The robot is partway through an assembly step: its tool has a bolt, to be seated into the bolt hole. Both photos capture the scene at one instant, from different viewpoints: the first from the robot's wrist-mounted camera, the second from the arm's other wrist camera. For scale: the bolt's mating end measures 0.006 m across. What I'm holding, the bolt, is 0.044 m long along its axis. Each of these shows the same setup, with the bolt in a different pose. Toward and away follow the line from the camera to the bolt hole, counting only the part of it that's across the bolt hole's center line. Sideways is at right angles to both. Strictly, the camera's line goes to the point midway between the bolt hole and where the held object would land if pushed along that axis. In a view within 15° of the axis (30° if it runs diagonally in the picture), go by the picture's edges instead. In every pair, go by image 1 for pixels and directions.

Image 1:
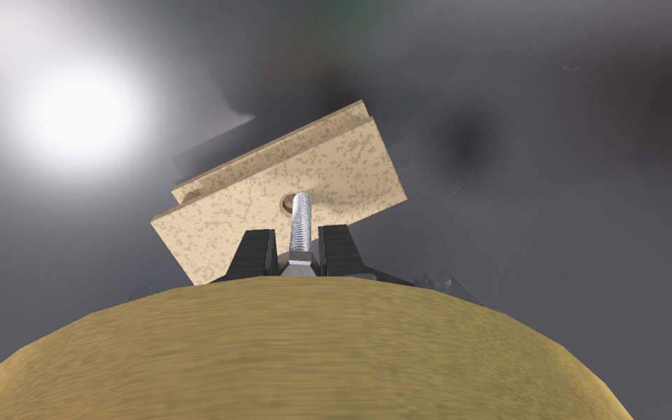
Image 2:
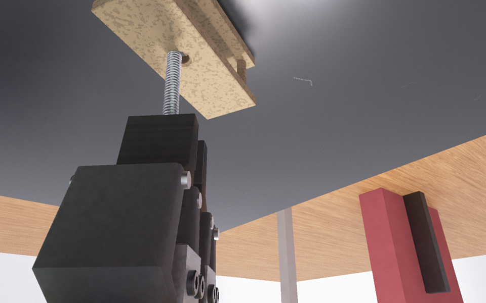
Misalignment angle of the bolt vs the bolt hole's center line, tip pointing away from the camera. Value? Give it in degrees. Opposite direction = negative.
-2.4
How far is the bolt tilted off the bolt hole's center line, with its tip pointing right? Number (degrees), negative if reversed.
1.4

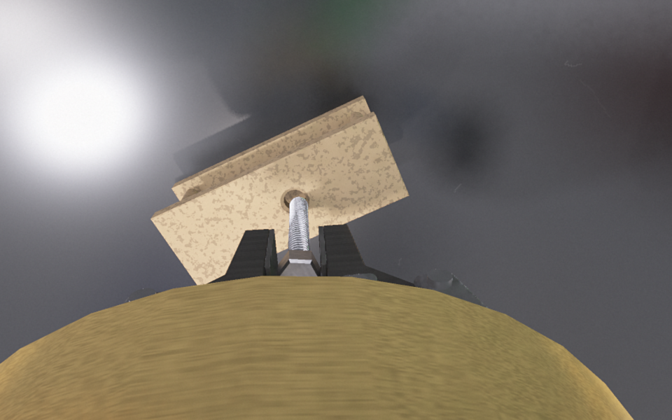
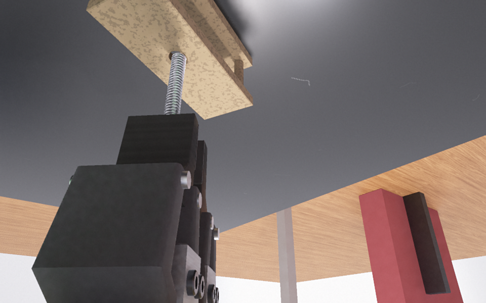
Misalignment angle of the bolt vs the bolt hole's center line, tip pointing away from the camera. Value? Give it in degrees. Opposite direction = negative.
0.1
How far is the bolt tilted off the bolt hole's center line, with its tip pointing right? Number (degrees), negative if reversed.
-0.2

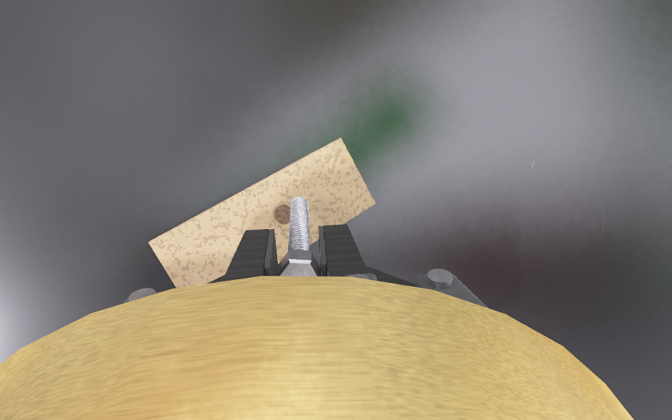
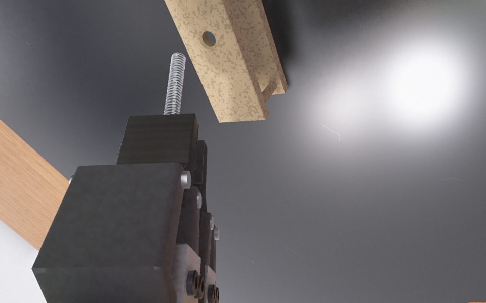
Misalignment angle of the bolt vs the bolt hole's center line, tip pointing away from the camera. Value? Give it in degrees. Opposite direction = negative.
22.3
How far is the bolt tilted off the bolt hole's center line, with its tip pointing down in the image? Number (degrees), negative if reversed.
-23.6

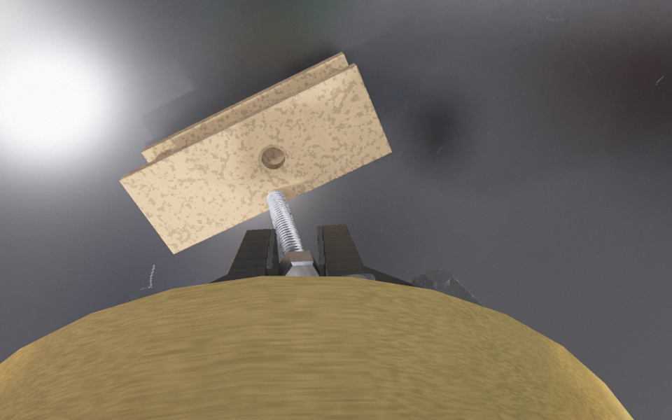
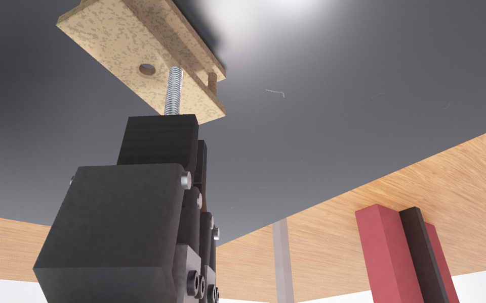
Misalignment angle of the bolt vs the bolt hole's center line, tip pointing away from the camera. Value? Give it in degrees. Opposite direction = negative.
-2.6
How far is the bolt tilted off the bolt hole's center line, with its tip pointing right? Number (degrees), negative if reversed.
-7.5

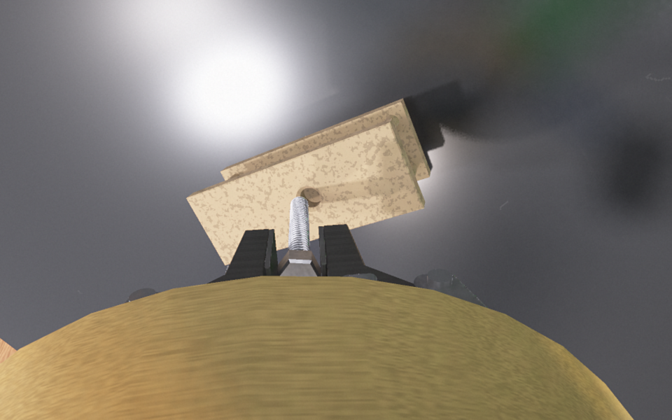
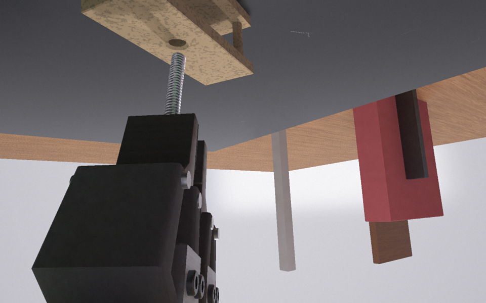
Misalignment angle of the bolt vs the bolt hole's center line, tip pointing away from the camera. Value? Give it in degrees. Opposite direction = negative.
11.9
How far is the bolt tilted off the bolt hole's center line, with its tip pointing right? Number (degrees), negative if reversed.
-13.8

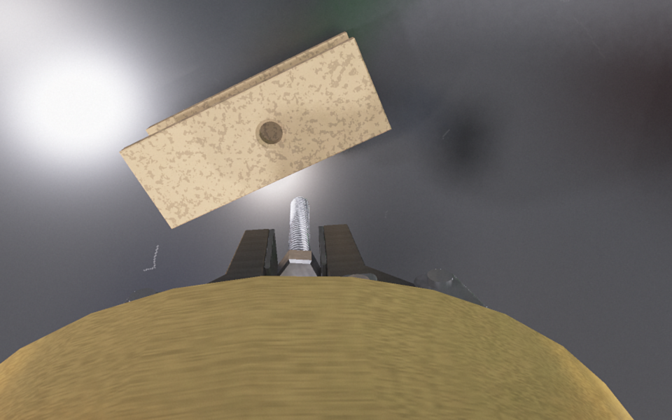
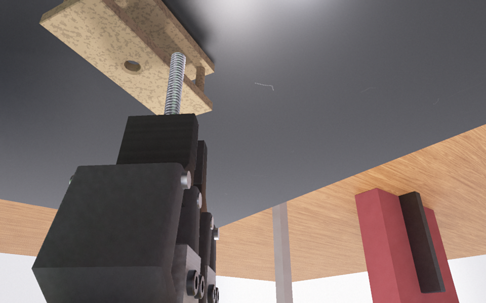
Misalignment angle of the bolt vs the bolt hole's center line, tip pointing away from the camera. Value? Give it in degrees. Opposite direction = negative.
0.0
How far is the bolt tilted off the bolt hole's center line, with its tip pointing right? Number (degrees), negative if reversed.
0.2
